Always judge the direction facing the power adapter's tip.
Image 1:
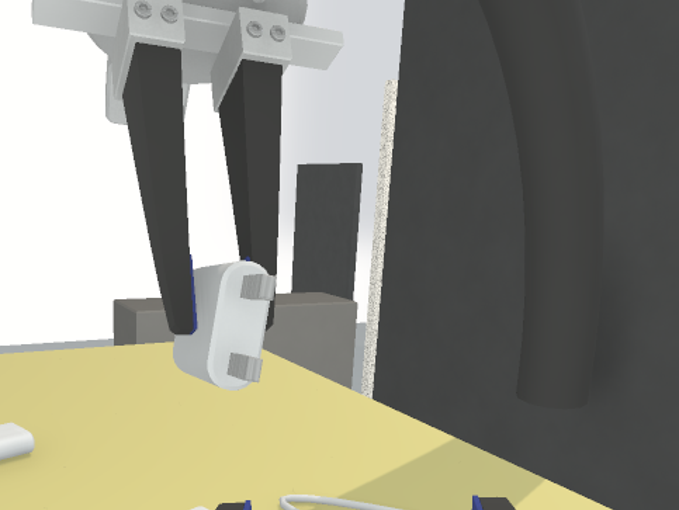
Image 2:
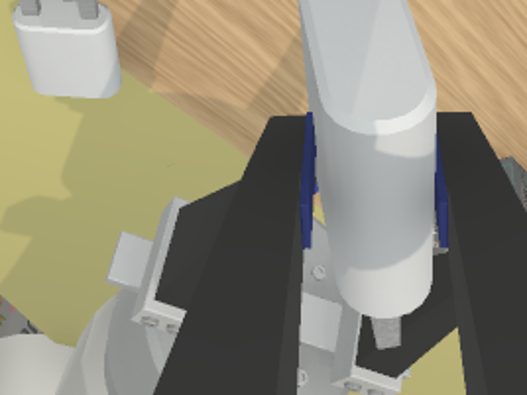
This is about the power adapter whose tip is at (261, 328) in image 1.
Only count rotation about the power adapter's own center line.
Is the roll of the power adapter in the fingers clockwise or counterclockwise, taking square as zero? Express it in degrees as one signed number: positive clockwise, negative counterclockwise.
9.7
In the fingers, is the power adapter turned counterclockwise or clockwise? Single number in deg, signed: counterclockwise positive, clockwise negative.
-9.7
